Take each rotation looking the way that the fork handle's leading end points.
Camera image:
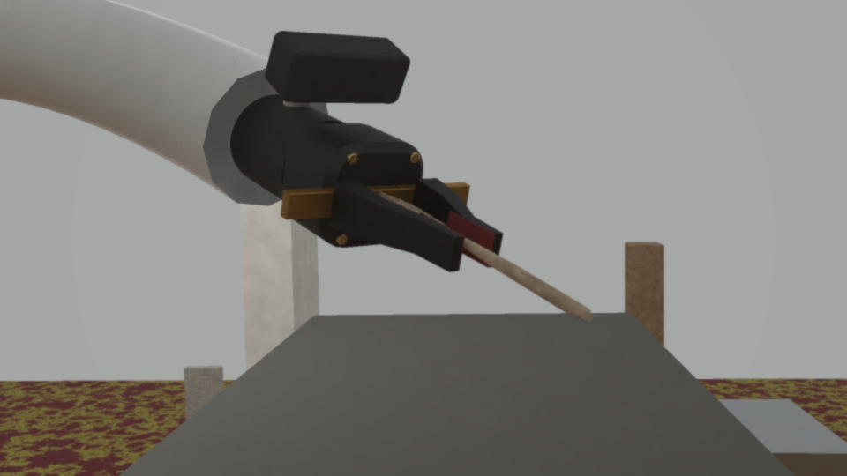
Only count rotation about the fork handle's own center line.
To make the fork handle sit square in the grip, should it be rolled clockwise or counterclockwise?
clockwise
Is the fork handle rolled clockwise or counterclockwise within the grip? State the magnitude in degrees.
counterclockwise, 20 deg
